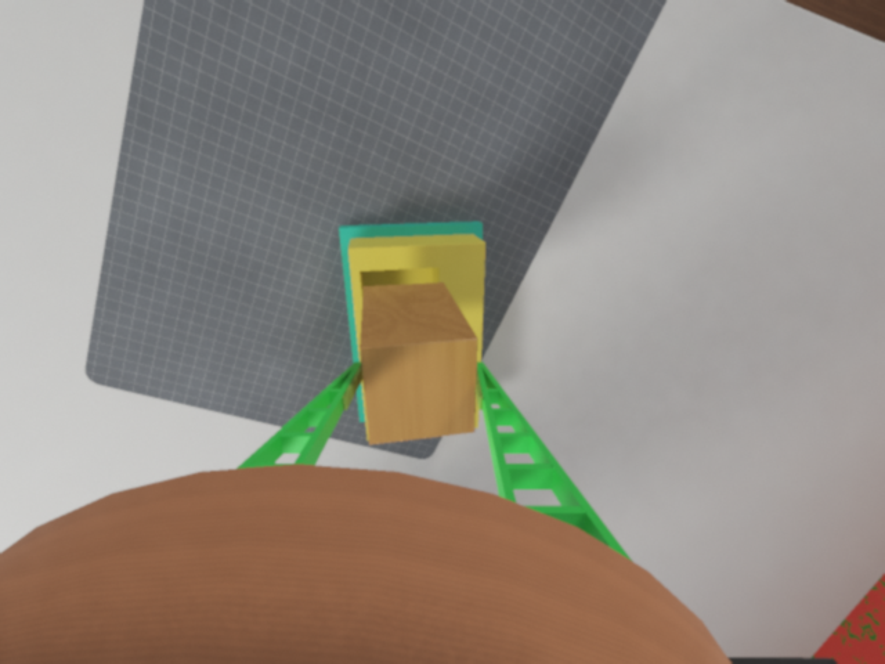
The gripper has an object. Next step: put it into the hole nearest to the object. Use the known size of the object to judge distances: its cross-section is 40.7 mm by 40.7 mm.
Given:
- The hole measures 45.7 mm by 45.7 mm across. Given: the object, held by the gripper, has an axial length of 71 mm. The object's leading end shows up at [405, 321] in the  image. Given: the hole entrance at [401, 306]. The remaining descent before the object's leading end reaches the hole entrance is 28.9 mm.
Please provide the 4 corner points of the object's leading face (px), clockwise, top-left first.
[364, 287], [442, 282], [442, 351], [370, 357]

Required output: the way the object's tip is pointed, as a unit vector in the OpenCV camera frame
[-0.17, -0.38, 0.91]

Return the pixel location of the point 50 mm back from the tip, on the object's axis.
[415, 366]

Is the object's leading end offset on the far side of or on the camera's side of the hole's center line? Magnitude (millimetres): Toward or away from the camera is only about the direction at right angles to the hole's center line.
camera's side, 2.2 mm

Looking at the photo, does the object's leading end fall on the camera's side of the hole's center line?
yes

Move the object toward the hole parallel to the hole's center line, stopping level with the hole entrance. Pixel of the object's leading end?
[401, 303]

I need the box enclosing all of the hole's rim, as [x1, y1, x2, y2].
[359, 267, 439, 343]

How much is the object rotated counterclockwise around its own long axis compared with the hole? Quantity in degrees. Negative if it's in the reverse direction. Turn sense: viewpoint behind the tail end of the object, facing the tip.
0

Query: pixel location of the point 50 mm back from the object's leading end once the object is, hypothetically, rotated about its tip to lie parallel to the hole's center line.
[415, 366]
